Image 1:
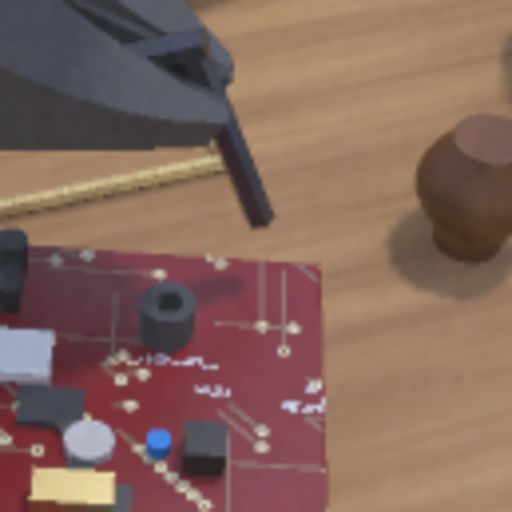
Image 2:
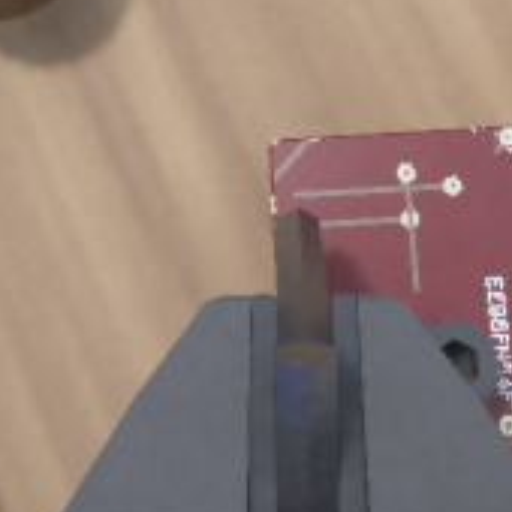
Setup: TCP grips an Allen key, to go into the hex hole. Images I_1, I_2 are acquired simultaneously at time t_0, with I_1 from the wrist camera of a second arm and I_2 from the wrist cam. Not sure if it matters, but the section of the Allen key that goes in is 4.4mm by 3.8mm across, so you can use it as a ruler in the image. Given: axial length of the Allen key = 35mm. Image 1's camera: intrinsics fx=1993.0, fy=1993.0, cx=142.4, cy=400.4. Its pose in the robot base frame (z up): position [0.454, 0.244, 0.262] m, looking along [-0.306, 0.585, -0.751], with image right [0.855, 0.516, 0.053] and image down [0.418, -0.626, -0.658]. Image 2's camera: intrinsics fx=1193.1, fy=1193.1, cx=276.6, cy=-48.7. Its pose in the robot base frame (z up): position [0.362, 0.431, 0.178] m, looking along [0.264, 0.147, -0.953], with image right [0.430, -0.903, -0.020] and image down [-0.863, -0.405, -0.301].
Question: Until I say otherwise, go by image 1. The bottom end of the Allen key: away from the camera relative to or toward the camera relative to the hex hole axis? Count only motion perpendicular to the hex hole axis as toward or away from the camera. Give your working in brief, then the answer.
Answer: Tip at (261, 220), hex hole at (168, 301)
Gap along the axis ≈ 3.8 mm
Pushed straight in, it lands at (258, 239)
Its miss has a component of 71.6 px away from the camera
Scale that way ≈ 4.97 px/mm
Offset = 71.6 / 4.97 = 14.4 mm
Answer: away
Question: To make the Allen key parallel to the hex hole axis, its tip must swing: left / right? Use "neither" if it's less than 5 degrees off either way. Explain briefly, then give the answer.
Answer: Tip at (261, 220)
30 mm back along its center line: (197, 62)
If it were straight, that would be at (283, 55)
The difference has a component of 84.6 px left
At about 7.57 px/mm, that's 84.6 / 7.57 = 11.2 mm
Its rear end leans asin(11.2 / 30) = 22° that way, so its tip points right
Answer: left
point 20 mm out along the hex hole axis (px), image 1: (178, 196)
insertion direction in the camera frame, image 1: [-0.05, 0.66, 0.75]
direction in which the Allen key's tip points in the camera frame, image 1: [0.32, 0.64, 0.70]
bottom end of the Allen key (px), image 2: (298, 229)
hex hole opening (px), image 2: (456, 364)
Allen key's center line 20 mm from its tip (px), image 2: (302, 311)
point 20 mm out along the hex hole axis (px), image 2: (489, 372)
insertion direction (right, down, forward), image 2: [0.02, 0.30, 0.95]
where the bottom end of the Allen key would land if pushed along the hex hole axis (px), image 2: (298, 232)
